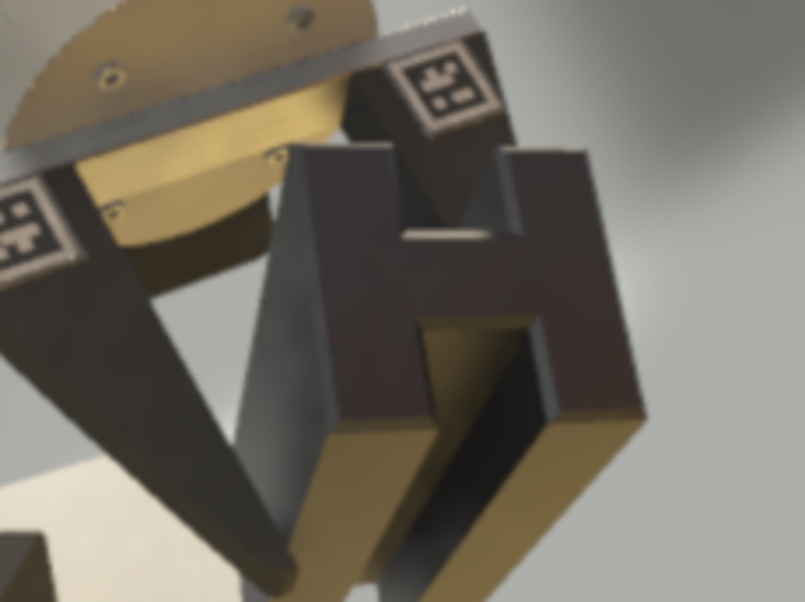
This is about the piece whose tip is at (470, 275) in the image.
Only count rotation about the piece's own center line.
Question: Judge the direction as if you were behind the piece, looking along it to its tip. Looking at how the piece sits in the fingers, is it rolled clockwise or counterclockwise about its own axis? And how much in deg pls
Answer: counterclockwise, 22.2 deg

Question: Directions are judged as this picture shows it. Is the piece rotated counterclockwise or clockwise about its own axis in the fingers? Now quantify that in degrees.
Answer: clockwise, 22.2 deg

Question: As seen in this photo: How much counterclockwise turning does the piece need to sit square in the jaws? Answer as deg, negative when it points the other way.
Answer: +22.2

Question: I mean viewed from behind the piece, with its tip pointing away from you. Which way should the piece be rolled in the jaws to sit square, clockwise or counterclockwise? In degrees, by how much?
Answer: clockwise, 22.2 deg
